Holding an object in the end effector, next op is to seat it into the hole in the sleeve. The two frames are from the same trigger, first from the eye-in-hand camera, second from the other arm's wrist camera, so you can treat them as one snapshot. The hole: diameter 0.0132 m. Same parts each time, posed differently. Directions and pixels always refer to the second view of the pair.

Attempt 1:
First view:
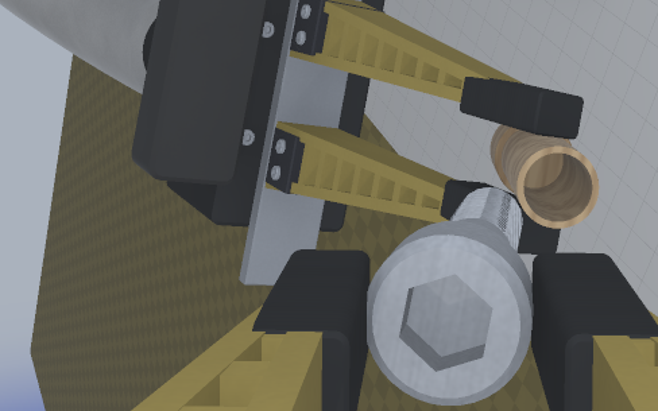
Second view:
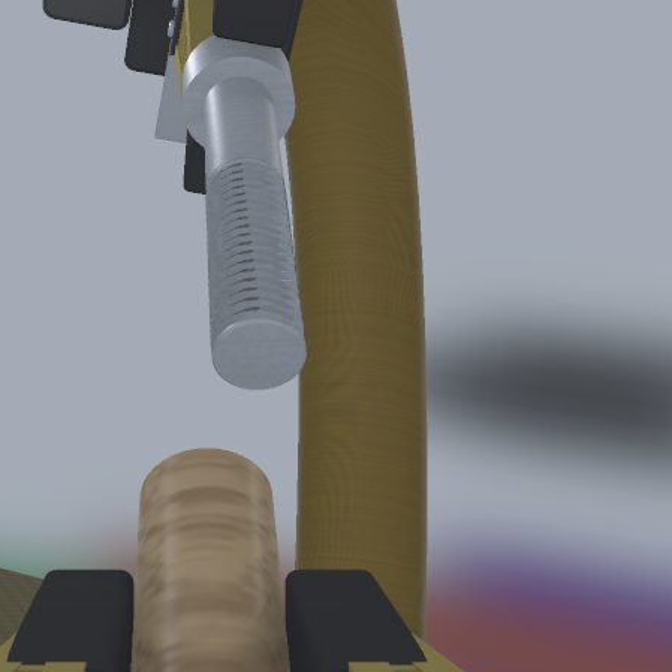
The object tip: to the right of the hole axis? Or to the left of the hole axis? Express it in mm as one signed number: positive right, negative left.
7.3
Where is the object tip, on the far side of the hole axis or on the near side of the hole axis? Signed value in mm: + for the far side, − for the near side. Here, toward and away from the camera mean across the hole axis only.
-12.3
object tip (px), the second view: (259, 357)

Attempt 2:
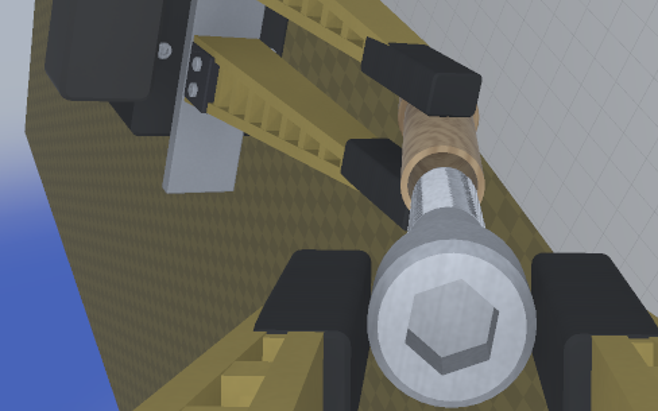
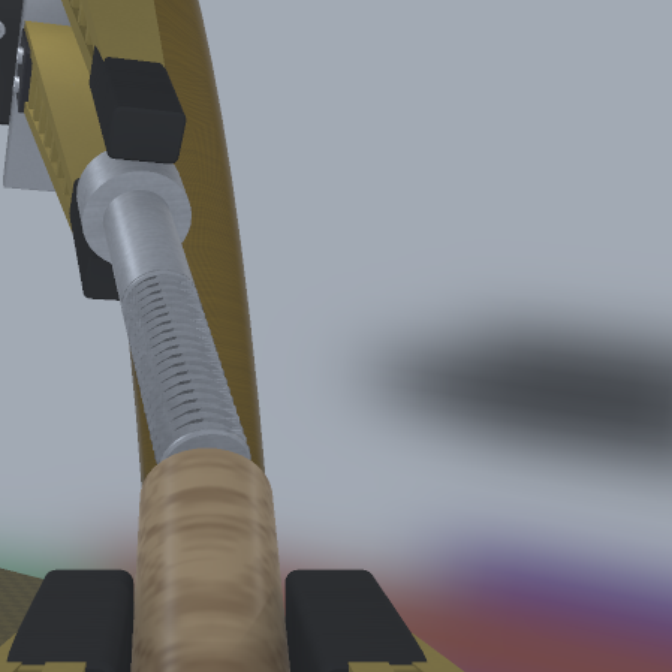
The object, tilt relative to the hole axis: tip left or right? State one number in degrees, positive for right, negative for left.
10
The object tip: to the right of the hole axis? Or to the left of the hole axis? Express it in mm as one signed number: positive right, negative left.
0.0
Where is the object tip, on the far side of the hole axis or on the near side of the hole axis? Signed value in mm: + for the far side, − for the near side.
0.2
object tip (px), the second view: (205, 467)
